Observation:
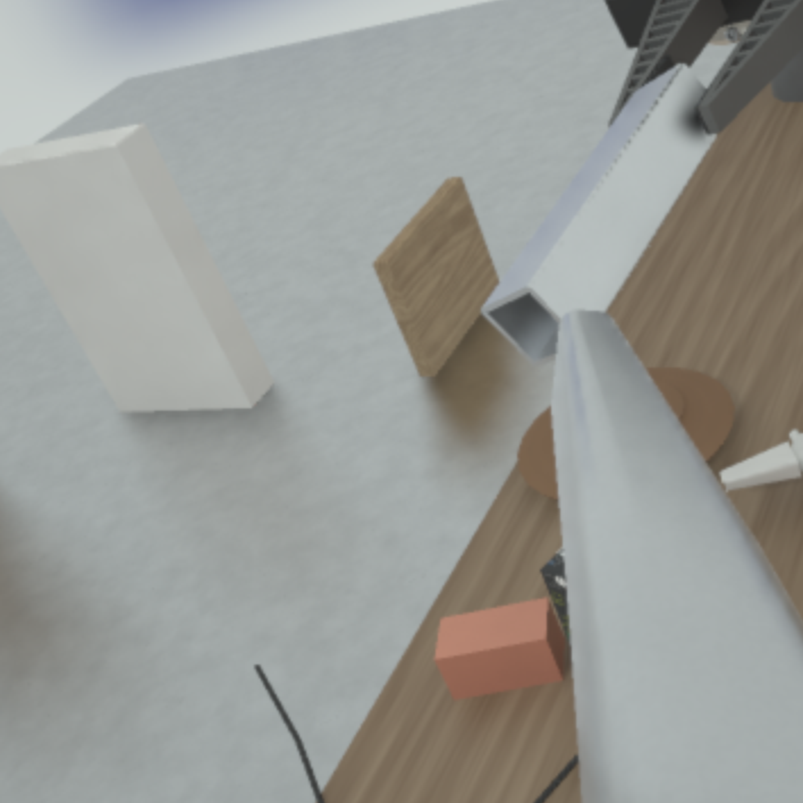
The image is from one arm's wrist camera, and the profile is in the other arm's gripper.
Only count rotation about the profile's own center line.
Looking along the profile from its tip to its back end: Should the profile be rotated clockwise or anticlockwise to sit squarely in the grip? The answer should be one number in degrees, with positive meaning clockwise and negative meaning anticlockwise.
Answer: 17

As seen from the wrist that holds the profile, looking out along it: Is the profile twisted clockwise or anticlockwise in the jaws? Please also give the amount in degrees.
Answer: Clockwise, 17°
